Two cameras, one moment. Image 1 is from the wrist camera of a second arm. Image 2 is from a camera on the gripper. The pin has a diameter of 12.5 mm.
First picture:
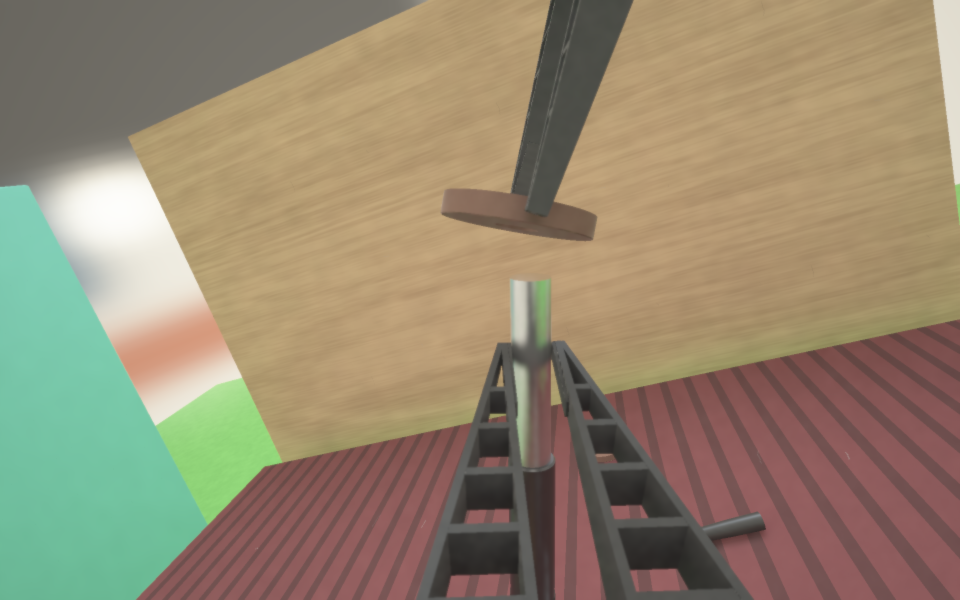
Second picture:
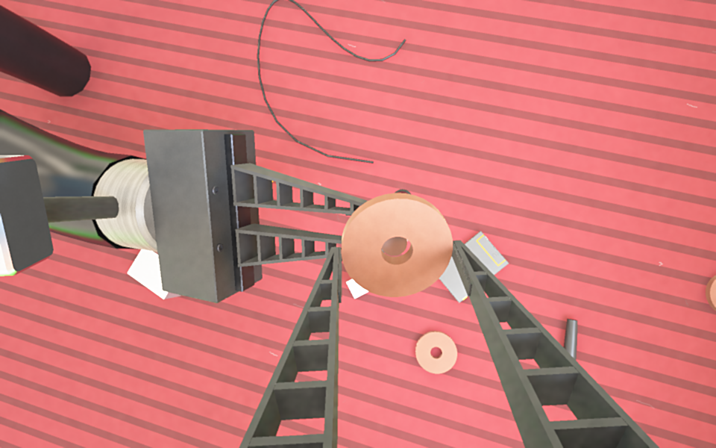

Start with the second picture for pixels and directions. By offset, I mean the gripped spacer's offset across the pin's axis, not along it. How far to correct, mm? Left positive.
0.8 mm
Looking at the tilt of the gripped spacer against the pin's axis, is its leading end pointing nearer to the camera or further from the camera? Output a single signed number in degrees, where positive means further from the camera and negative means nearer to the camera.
-10.4
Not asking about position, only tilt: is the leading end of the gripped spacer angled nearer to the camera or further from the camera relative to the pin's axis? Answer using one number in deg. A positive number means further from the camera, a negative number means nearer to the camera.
-10.4
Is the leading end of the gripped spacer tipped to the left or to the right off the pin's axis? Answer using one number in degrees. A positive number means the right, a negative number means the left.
-11.1
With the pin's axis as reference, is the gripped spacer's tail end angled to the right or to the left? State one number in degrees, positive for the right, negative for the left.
11.1
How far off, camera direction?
4.2 mm too close to the camera.
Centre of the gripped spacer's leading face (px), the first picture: (516,227)
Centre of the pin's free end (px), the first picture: (530,277)
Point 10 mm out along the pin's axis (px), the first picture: (530,243)
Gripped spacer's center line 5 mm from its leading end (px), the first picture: (519,210)
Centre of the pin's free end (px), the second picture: (393,242)
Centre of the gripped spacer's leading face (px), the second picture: (395,243)
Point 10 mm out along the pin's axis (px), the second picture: (392,249)
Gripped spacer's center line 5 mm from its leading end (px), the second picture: (396,249)
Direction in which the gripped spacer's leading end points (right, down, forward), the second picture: [-0.02, -0.42, 0.91]
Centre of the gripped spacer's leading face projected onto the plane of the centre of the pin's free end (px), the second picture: (396,234)
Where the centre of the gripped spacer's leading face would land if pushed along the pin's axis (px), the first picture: (516,276)
